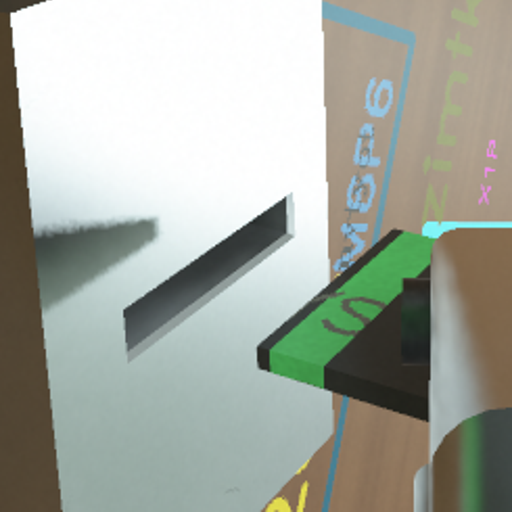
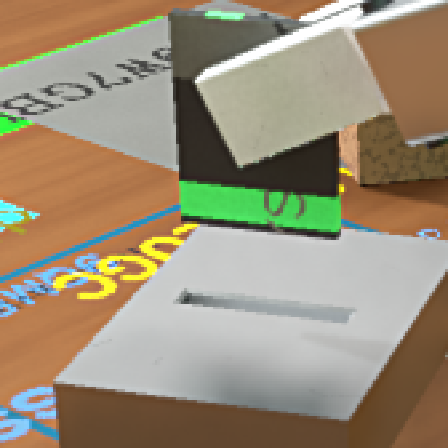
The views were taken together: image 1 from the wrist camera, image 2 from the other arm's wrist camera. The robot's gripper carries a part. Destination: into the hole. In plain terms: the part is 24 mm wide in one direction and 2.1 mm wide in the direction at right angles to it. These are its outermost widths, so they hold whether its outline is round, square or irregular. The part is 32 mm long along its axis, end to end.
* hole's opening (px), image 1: (218, 269)
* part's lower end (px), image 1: (329, 291)
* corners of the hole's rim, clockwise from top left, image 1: (128, 312), (290, 197), (292, 233), (131, 354)
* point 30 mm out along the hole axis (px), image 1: (504, 348)
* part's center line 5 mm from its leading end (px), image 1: (377, 304)
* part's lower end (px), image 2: (261, 229)
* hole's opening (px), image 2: (265, 305)
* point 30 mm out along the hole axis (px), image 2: (257, 115)
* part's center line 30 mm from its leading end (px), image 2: (252, 31)
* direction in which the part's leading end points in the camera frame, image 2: [-0.02, 0.86, 0.51]
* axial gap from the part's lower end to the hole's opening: 1.3 cm
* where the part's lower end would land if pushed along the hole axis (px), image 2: (264, 308)
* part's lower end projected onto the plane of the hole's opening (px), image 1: (215, 260)

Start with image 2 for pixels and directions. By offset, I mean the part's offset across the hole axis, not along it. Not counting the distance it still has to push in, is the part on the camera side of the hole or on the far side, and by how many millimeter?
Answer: On the camera side, 1 mm.

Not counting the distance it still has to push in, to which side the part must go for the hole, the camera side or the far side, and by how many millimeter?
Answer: To the far side, 1 mm.

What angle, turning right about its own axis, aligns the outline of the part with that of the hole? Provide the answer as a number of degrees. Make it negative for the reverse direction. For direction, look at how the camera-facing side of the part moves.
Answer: 0
